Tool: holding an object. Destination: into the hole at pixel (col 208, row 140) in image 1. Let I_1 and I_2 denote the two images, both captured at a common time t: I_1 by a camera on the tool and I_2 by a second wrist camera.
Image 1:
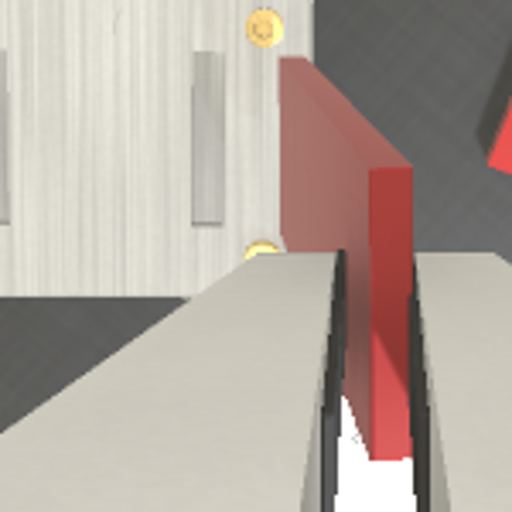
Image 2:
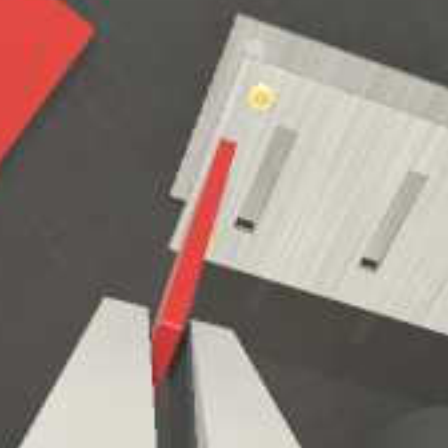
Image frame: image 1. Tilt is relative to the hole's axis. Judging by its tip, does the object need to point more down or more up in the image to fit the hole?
up
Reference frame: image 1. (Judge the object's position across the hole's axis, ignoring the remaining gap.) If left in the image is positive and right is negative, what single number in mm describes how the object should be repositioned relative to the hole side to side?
+10.9 mm
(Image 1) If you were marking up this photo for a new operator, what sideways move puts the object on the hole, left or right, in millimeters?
Left, 10.9 mm
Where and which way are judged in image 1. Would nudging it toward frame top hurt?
Yes
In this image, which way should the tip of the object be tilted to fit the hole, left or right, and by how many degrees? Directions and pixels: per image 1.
Right, 9 degrees
